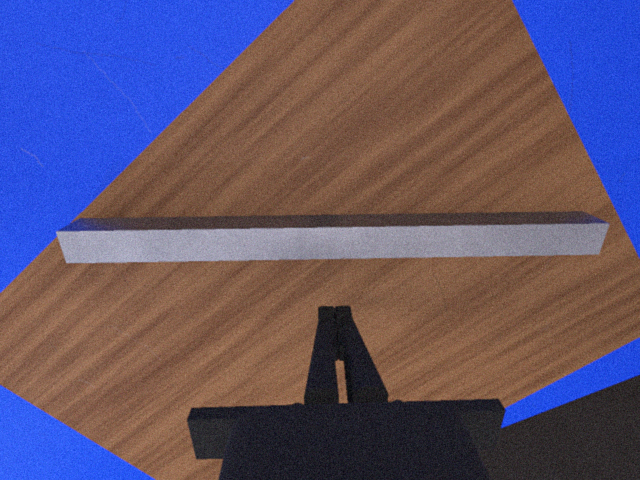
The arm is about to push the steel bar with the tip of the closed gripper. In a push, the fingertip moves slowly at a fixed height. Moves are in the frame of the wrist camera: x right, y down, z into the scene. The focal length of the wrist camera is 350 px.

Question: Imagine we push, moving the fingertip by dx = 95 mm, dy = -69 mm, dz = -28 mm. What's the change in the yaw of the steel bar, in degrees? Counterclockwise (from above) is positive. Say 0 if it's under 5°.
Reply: 15

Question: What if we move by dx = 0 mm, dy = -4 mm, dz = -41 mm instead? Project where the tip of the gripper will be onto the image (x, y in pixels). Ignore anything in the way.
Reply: (338, 323)
